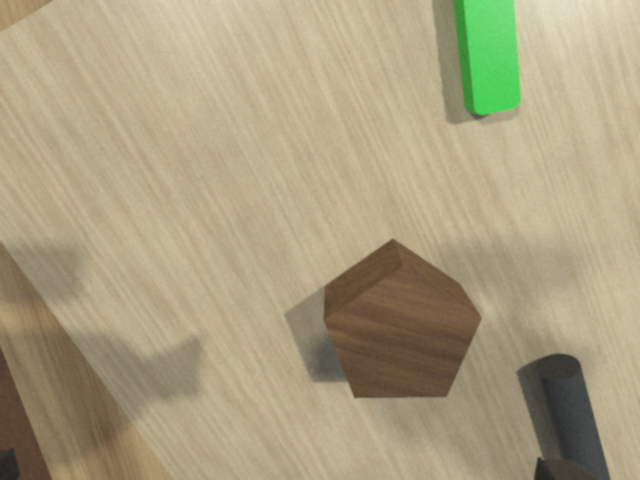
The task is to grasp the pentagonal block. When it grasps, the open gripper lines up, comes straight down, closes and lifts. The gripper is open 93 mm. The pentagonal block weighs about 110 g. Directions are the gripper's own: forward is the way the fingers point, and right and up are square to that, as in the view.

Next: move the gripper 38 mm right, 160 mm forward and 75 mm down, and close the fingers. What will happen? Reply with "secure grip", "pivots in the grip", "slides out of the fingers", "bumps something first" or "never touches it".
secure grip

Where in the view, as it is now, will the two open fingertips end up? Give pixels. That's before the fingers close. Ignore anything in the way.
(296, 351) and (466, 353)

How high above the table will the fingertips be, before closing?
33 mm
